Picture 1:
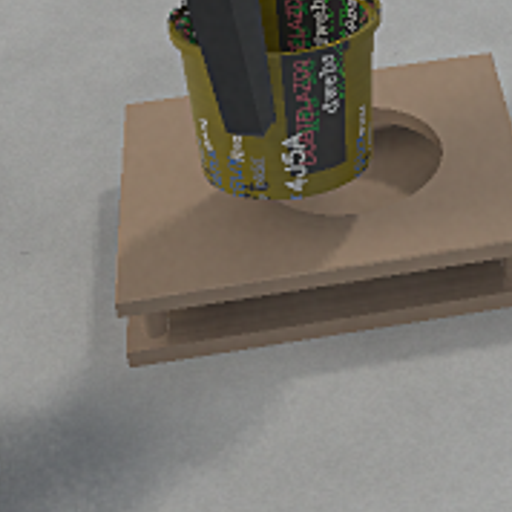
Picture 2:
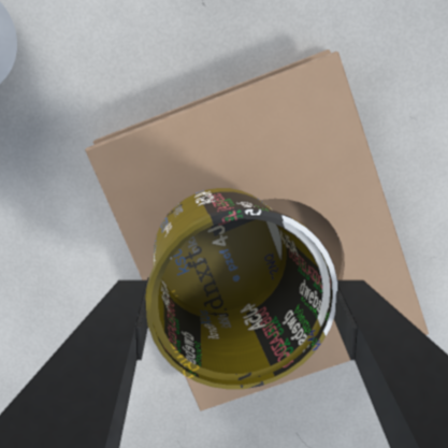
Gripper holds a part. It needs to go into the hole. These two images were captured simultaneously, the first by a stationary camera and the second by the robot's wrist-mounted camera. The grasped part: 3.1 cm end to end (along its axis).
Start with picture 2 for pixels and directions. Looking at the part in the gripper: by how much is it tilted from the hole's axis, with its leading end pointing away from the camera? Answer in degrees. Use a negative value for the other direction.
-2
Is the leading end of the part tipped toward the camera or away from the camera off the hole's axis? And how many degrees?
Toward, 2°
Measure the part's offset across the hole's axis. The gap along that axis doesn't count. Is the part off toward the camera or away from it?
toward
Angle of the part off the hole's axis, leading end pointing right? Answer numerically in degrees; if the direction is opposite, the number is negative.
-8
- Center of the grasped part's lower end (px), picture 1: [287, 158]
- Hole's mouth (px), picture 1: [351, 158]
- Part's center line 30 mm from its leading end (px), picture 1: [275, 15]
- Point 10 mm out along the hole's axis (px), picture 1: [345, 117]
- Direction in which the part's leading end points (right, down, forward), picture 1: [0.02, 0.92, 0.40]
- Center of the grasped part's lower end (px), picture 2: [219, 252]
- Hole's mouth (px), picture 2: [274, 266]
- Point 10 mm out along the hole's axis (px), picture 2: [278, 280]
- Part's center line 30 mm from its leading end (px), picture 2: [243, 302]
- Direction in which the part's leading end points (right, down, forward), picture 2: [-0.14, -0.28, 0.95]
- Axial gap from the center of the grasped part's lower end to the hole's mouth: 9.8 mm
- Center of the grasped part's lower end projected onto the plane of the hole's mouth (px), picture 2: [219, 239]
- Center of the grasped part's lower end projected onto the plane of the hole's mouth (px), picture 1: [294, 199]
